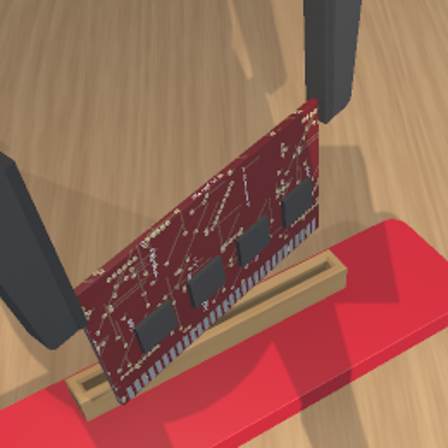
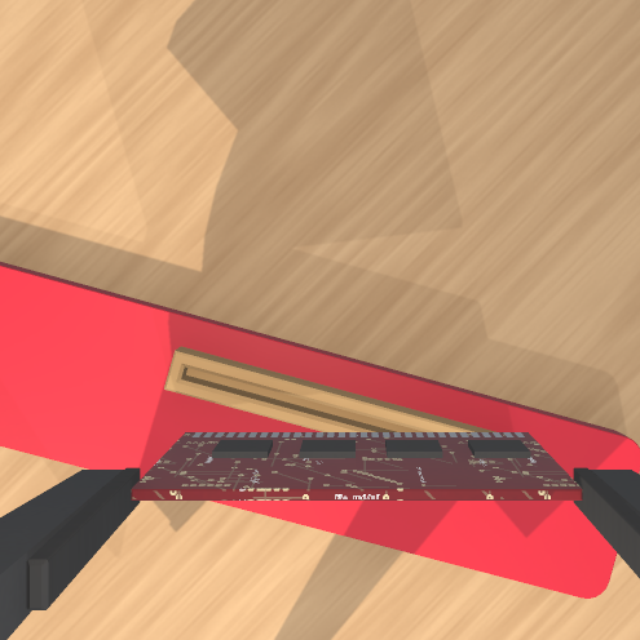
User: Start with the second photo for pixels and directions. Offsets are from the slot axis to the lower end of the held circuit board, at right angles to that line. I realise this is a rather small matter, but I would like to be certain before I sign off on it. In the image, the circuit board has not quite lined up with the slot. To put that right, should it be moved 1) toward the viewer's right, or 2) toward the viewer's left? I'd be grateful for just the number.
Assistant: 2
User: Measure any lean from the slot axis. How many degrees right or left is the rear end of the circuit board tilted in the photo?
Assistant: 3° left.
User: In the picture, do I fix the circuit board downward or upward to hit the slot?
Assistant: Fix it upward in the picture.
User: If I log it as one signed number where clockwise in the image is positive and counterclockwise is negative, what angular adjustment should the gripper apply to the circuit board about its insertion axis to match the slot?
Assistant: 16°
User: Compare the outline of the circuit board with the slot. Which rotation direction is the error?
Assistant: Counterclockwise
